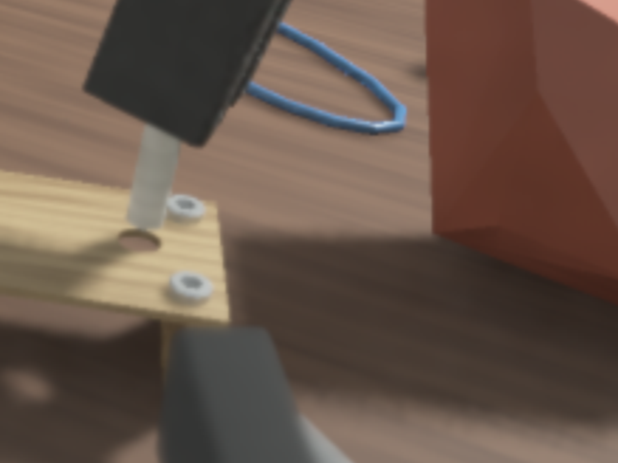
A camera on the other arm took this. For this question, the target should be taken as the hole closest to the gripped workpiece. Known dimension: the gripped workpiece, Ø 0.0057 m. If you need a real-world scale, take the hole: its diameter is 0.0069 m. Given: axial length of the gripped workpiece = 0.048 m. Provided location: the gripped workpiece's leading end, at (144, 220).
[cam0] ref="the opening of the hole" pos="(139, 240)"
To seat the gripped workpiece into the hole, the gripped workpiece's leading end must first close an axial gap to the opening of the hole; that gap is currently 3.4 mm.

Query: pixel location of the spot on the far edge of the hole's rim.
(141, 229)

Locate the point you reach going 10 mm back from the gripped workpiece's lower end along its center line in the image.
(156, 162)

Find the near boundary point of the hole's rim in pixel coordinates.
(137, 251)

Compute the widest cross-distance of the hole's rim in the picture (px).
46 px

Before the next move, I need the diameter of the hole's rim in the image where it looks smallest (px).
23 px

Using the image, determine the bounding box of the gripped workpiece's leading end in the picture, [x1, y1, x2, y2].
[125, 210, 163, 230]

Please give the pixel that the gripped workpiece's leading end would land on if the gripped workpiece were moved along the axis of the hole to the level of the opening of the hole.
(140, 238)

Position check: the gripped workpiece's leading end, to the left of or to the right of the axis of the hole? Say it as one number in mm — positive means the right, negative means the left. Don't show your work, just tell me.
0

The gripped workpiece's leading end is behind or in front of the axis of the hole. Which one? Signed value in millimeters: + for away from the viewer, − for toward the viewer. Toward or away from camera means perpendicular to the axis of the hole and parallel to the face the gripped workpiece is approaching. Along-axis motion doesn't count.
1

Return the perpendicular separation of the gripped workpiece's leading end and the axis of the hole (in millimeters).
1 mm
